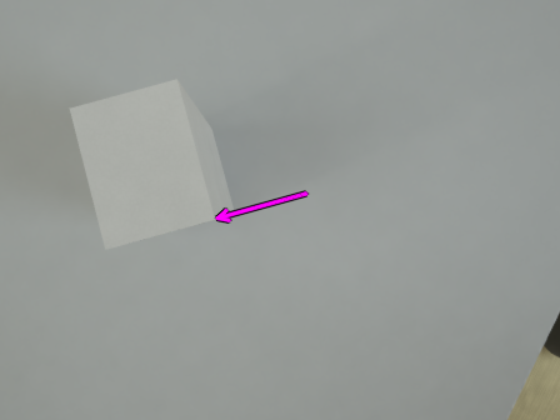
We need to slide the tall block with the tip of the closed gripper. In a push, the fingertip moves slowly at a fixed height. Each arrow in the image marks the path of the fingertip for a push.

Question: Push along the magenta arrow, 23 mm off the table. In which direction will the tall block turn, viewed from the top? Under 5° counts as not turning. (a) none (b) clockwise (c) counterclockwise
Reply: b
